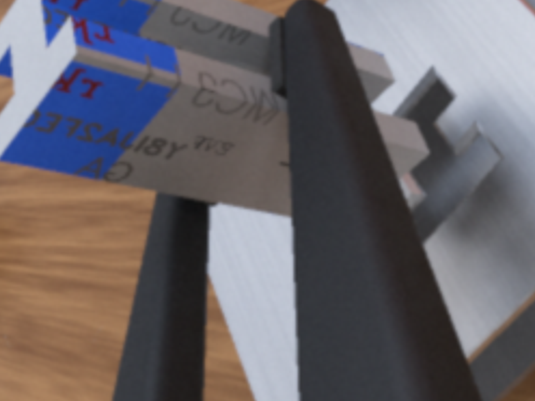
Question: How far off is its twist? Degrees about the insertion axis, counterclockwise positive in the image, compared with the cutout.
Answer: -9

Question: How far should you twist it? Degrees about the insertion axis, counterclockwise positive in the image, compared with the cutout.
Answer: +9

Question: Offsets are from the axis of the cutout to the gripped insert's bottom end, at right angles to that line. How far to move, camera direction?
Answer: 1 mm toward the camera.

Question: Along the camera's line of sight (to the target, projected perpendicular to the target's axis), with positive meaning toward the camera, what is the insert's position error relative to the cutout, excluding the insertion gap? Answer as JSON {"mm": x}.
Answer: {"mm": -1}

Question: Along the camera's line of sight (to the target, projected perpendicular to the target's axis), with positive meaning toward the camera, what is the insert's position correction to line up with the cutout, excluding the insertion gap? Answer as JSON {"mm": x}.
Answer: {"mm": 1}
